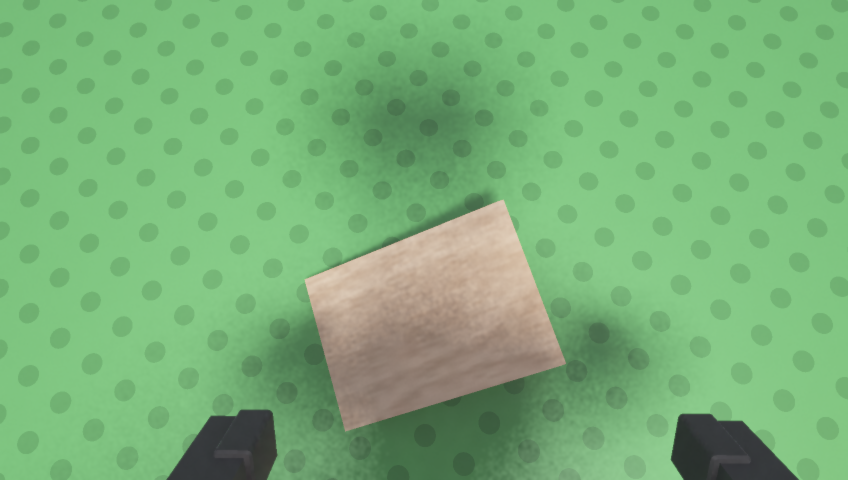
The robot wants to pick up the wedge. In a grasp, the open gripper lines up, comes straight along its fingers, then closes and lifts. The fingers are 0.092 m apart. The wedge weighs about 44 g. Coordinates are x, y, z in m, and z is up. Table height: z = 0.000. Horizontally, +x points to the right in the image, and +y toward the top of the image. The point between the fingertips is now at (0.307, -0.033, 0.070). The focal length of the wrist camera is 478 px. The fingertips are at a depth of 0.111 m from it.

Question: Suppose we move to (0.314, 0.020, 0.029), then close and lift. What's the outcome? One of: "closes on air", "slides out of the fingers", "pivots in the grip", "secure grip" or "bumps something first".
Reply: slides out of the fingers
